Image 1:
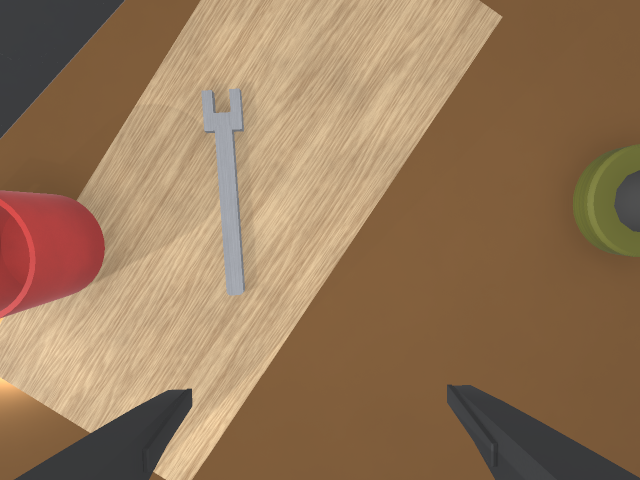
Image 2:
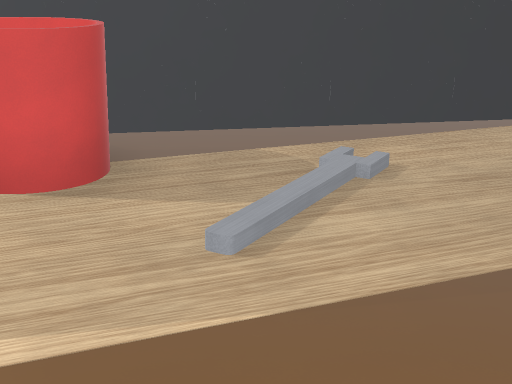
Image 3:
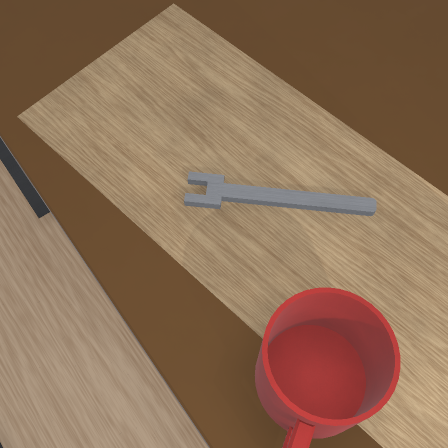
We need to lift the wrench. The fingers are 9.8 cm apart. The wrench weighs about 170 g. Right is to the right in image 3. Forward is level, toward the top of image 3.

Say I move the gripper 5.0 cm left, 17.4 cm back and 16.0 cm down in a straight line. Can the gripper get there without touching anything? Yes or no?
No
